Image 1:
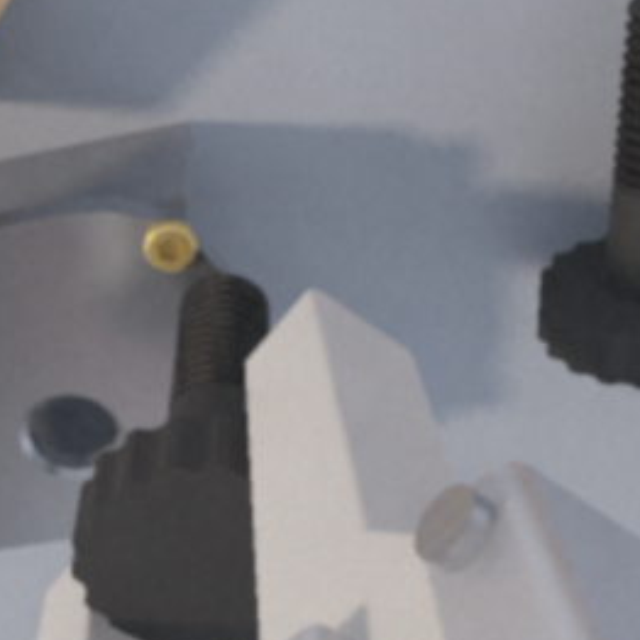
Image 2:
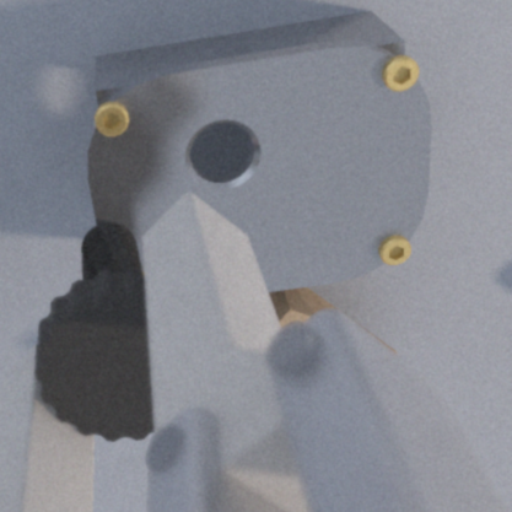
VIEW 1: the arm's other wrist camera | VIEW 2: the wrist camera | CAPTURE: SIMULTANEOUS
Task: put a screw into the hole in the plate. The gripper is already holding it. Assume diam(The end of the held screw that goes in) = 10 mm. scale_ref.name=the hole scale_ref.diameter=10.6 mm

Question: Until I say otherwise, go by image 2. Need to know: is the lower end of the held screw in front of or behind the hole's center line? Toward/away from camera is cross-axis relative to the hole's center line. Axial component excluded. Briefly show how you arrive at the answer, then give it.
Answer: Image 2: leading end at x=108, y=246, hole at x=222, y=155
Image 1: leading end at x=225, y=309, hole at x=72, y=437
Let g be the gap along the axis, d the offset away from image 2's camera, and s the offset to the right in image 2
s ≈ -21.5 mm
In image 2 it looks 8.1 mm out along the axis: 0.42 g + 0.89 d + 0.16 s = 8.1
In image 1 it looks -16.3 mm out along the axis: 0.6 g - 0.72 d + 0.34 s = -16.3
Solving: g = 0.4 mm, d = 12.8 mm
=> Behind

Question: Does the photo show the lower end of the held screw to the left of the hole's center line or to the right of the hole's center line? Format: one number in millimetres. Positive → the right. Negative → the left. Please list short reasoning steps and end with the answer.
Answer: Leading end at x=108, y=246, hole at x=222, y=155
Gap along the axis ≈ 0.5 mm
Pushed straight in, it lands at x=108, y=245
Its miss has a component of 127.3 px to the left
Scale that way ≈ 5.94 px/mm
Offset = 127.3 / 5.94 = 21.4 mm
=> -21.4

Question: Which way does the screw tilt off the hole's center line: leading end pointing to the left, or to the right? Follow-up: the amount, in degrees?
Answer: Left, 3°

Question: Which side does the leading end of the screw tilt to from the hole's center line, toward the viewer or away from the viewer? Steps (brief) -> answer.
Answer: Leading end at x=108, y=246
30 mm back along its center line: x=120, y=336
If it were straight, that would be at x=113, y=348
The difference has a component of 10.1 px toward the viewer
At about 5.7 px/mm, that's 10.1 / 5.7 = 1.8 mm
Its rear end leans asin(1.8 / 30) = 3° that way, so its leading end points away from the viewer
=> Away
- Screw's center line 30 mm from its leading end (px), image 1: x=213, y=500
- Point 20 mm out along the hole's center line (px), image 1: x=53, y=551
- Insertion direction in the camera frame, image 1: [0.04, -0.60, 0.80]
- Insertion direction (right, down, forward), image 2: [0.00, -0.53, 0.85]
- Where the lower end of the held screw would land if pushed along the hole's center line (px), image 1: x=225, y=307
